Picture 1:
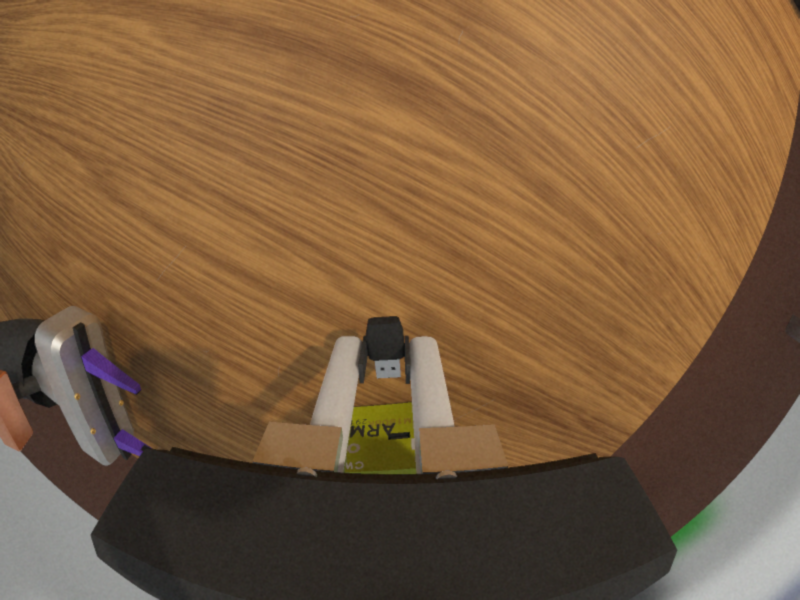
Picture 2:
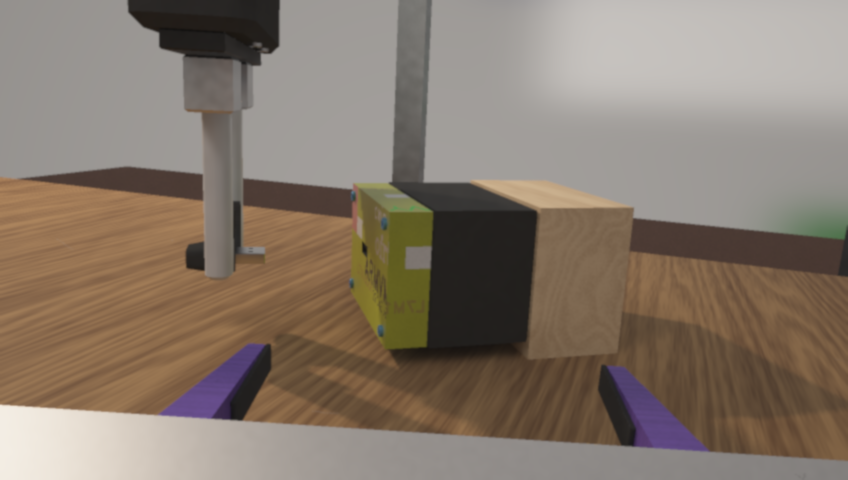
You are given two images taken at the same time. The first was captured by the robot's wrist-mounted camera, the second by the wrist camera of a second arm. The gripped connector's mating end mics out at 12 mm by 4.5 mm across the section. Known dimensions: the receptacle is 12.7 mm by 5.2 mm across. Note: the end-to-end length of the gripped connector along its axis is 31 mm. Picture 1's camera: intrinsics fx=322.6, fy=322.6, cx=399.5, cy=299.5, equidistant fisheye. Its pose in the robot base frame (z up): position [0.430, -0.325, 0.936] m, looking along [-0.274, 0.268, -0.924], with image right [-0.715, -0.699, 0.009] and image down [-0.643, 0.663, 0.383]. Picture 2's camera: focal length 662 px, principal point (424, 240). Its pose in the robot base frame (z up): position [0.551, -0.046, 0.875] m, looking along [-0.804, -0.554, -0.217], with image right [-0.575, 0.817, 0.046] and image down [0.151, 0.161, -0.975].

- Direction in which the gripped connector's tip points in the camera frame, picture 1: [0.07, 0.92, 0.38]
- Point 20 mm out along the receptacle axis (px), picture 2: (318, 250)
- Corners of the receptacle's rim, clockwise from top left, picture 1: (388, 433), (410, 431), (410, 438), (388, 439)
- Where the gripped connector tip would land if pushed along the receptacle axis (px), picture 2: (364, 252)
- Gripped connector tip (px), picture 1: (388, 375)

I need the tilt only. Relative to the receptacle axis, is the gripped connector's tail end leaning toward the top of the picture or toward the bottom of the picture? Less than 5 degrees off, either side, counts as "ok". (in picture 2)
ok
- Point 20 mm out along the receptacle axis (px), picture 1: (394, 410)
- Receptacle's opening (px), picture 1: (399, 435)

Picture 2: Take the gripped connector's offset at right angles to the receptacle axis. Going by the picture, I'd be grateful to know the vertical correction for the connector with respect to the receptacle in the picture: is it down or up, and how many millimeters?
Up, 1.5 mm

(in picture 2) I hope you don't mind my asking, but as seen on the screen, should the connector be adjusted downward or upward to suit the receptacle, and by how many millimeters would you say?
Upward, 1.5 mm
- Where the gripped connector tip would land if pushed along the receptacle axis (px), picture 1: (399, 433)
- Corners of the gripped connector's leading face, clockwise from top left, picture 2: (264, 246), (264, 256), (264, 263), (264, 253)
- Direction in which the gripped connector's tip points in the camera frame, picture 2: [0.97, -0.01, 0.23]
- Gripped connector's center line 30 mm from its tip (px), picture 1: (383, 321)
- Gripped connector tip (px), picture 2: (264, 255)

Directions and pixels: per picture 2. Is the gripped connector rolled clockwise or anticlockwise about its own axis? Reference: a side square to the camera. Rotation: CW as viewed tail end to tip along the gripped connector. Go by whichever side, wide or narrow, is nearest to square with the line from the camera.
Clockwise
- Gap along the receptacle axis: 4.26 cm
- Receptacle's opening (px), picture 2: (364, 249)
